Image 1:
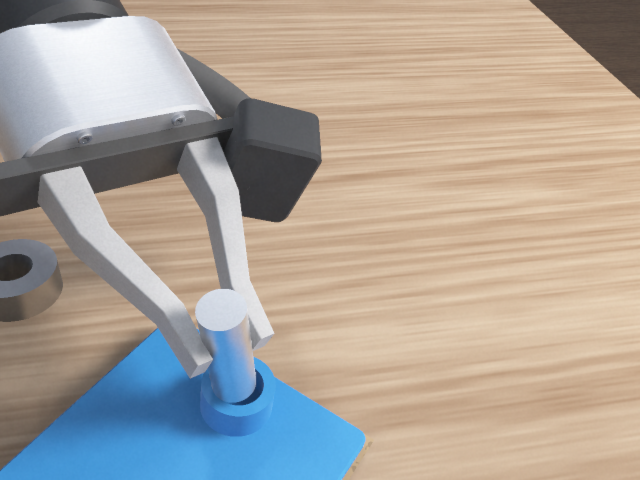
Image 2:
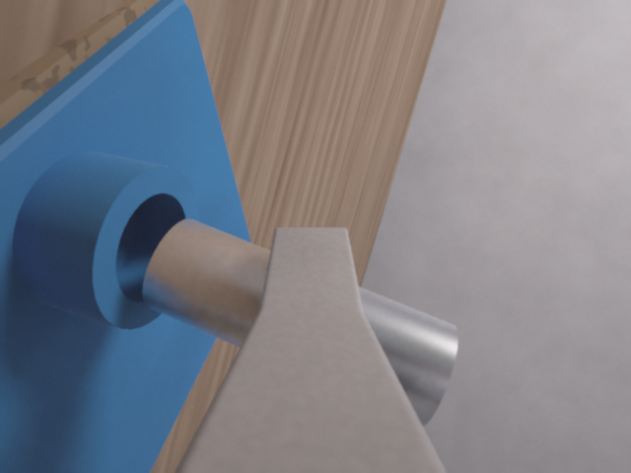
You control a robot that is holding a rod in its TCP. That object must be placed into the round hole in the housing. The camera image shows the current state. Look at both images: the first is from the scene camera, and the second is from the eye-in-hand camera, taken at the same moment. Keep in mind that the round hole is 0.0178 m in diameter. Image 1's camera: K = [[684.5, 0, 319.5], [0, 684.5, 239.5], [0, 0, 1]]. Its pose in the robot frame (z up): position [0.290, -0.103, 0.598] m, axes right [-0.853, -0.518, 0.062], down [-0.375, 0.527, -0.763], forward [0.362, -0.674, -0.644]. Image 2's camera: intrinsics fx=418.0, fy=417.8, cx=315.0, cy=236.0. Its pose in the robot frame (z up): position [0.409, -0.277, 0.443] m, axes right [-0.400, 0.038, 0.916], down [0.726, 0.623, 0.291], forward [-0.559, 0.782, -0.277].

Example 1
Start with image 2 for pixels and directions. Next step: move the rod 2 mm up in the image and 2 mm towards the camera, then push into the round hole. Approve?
No. Tilt the rod's tail end 8° up in the image and 6° towards the camera, pivoting on its leading end. Then make that move, and guide it straight in.
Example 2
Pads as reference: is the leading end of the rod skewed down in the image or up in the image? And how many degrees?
up, 14°
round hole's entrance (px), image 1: (238, 383)
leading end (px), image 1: (234, 382)
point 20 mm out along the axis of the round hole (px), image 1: (242, 349)
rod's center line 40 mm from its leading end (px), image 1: (222, 317)
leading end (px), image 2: (173, 263)
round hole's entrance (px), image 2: (155, 248)
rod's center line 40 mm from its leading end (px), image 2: (409, 363)
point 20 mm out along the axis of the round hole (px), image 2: (272, 277)
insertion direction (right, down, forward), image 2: [-0.95, -0.22, 0.22]
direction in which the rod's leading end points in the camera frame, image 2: [-0.92, -0.36, 0.13]
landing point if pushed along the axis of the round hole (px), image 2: (158, 259)
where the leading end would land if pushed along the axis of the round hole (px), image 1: (233, 387)
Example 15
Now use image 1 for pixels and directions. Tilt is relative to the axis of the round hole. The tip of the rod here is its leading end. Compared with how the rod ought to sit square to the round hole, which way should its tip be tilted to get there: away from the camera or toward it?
Toward it
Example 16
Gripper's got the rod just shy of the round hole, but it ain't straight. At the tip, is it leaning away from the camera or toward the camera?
Away
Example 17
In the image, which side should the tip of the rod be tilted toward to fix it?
Left
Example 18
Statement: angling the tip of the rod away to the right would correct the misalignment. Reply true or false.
false
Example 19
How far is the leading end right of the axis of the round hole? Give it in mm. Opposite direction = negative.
-2
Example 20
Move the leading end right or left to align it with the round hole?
right
